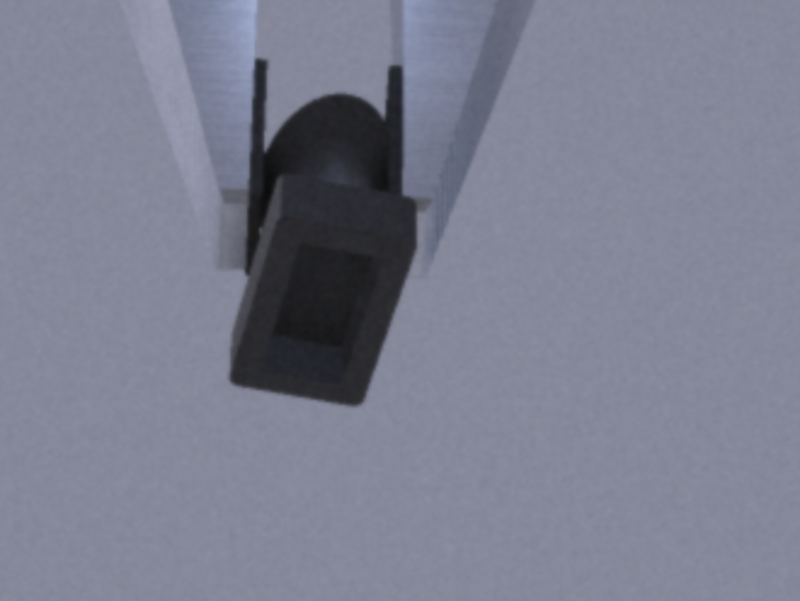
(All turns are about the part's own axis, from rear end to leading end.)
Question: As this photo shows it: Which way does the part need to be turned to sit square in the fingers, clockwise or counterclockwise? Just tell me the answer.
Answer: counterclockwise

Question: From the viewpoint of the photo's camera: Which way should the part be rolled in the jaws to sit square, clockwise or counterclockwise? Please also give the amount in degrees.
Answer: counterclockwise, 11°
